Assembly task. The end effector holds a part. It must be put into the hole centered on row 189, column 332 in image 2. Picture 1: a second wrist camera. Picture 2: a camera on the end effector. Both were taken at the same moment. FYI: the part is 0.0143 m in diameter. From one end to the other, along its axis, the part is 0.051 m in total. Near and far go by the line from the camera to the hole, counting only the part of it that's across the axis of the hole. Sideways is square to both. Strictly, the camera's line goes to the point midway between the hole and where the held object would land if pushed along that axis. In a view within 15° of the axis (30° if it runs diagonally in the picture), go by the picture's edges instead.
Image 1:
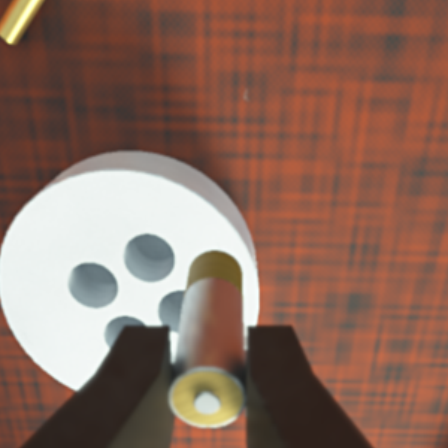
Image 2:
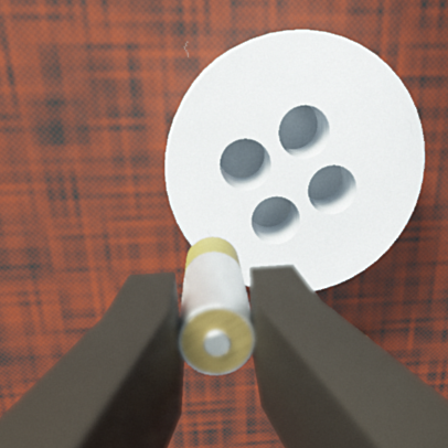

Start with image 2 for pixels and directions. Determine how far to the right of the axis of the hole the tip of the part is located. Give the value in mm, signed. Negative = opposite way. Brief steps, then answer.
Tip at [212, 261], hole at [332, 189]
Gap along the axis ≈ 21.3 mm
Pushed straight in, it lands at [211, 236]
Its miss has a component of 129.3 px to the left
Scale that way ≈ 3.22 px/mm
Offset = 129.3 / 3.22 = 40.2 mm
Final answer: -40.2
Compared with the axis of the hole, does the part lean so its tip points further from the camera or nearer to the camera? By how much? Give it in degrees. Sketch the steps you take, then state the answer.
If it were straight, the part would be seen about 21° from end-on
It's seen about 17° from end-on
Its tail end leans 21 - 17 = 4° nearer to the camera, so its tip points further from the camera
Final answer: 4 degrees further
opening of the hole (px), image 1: [92, 285]
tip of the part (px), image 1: [215, 274]
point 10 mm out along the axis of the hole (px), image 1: [85, 300]
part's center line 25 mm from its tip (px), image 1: [212, 326]
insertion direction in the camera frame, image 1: [0.00, -0.51, 0.86]
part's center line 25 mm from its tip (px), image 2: [214, 293]
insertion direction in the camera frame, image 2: [-0.11, -0.37, 0.92]
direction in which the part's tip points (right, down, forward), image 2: [-0.11, -0.31, 0.95]
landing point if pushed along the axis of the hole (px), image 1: [217, 245]
